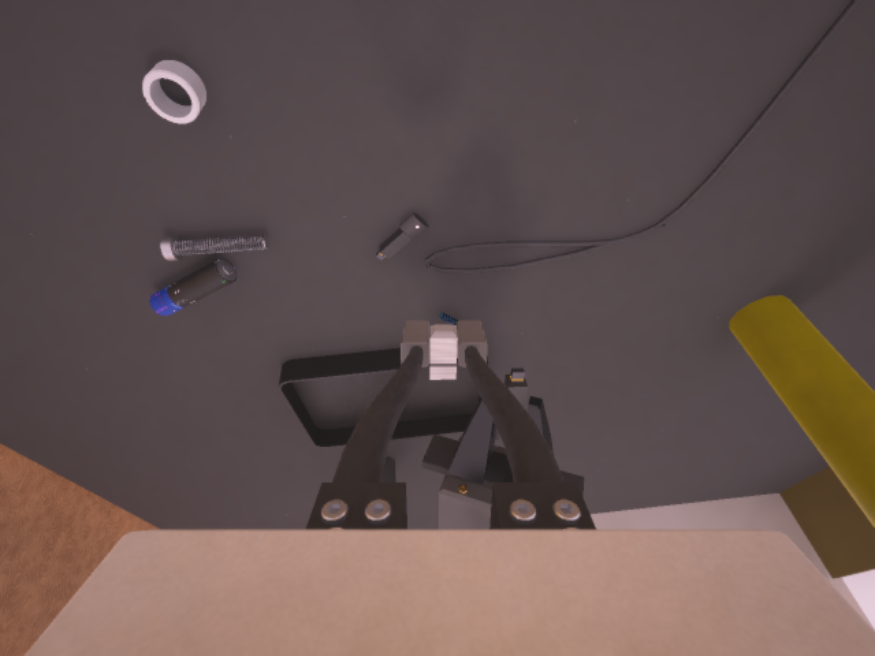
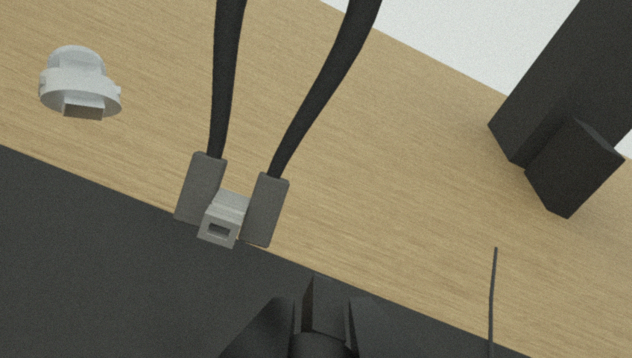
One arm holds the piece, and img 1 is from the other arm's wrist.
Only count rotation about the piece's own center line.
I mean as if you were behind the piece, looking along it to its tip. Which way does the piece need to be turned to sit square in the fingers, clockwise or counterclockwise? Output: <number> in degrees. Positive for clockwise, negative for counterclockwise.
-23

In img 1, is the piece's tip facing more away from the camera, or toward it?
Toward

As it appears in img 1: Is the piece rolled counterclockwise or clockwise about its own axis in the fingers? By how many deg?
Counterclockwise, 23°
